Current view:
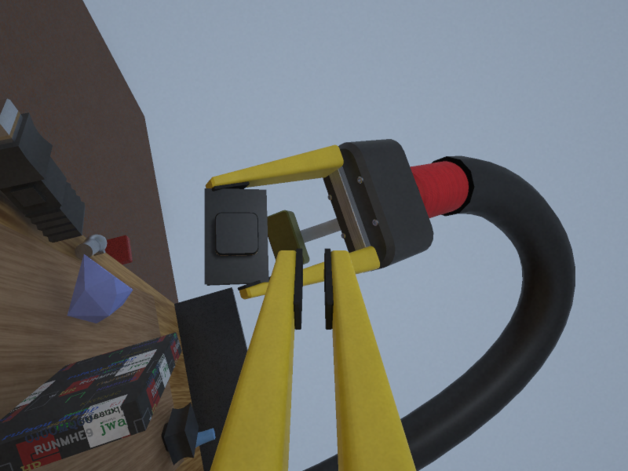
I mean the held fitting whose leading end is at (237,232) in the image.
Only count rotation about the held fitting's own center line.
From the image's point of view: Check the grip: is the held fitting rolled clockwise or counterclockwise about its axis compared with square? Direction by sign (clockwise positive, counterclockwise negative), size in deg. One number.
17
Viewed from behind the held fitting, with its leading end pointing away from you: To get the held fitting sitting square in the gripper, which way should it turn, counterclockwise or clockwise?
Clockwise
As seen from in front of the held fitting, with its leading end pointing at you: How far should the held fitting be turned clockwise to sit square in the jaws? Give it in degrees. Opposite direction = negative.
-17
